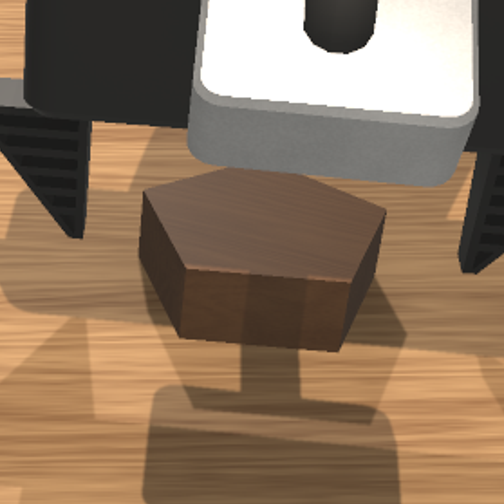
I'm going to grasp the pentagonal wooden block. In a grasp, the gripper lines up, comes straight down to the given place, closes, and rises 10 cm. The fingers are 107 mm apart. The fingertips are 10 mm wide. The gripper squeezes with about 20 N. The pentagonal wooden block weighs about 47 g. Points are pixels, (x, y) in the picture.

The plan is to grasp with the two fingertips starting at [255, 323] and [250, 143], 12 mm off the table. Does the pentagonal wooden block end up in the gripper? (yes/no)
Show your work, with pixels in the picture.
Way in: clear.
The fingers overlap it by 11 mm from their tips.
Width at the pads: 67 mm
Once gripped, the pads press on it head-on.
Weight: about 47 g
Center of mass: [260, 253], 4 mm horizontally from the middle of where it's gripped
The pads can hold that.
Answer: yes
